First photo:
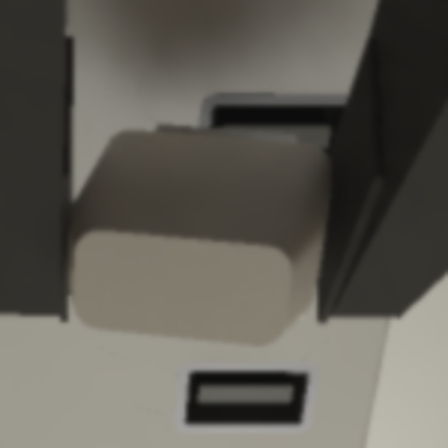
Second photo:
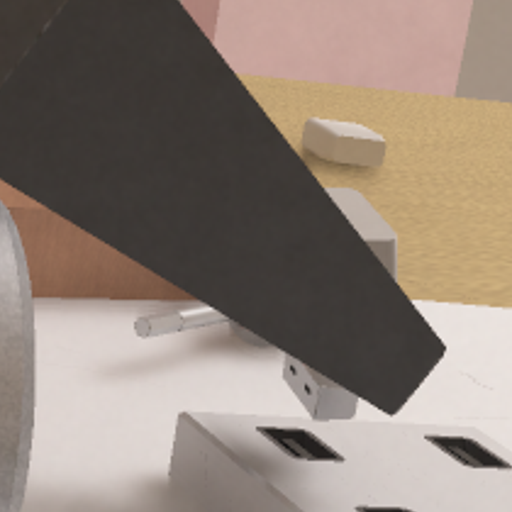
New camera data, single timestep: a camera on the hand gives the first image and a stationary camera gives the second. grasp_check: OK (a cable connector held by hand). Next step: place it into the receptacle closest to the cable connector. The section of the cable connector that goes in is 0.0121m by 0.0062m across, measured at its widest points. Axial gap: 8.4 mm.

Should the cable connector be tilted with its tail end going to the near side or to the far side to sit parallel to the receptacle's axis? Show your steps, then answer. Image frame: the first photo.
Tip at (223, 165)
20 mm back along its center line: (193, 250)
If it were straight, that would be at (248, 280)
The difference has a component of 41.0 px to the near side
At about 11.98 px/mm, that's 41.0 / 11.98 = 3.4 mm
Its tail end leans asin(3.4 / 20) = 10° that way, so its tip points to the far side
=> far side
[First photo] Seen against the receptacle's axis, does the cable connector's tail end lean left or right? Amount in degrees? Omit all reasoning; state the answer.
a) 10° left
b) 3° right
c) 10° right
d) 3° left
a
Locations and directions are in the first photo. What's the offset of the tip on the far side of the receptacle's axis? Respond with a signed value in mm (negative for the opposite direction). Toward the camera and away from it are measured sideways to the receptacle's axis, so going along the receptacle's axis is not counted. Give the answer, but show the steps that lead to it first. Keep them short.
The first photo: tip at (223, 165), receptacle at (277, 141)
The second photo: tip at (317, 398), receptacle at (300, 444)
Let g be the gap along the axis, d the offset away from the first photo's camera, and s the offset to the right in the first photo
s ≈ -5.0 mm
In the first photo it looks 0.3 mm out along the axis: 0.42 g + 0.91 d + 0.04 s = 0.3
In the second photo it looks 6.6 mm out along the axis: 0.96 g + 0.19 d + 0.19 s = 6.6
Solving: g = 8.5 mm, d = -3.4 mm
=> -3.4
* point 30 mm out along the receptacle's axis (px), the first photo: (324, 310)
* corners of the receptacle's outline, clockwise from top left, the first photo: (211, 104), (352, 104), (340, 176), (205, 176)
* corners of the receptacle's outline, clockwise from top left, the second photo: (261, 428), (303, 431), (339, 459), (296, 457)
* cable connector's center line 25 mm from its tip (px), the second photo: (349, 230)
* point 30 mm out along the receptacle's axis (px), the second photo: (338, 233)
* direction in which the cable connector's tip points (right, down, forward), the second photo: [-0.17, 0.80, 0.57]
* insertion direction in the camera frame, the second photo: [-0.18, 0.92, 0.36]
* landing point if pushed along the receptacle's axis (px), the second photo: (306, 456)
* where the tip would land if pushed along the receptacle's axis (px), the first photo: (215, 124)
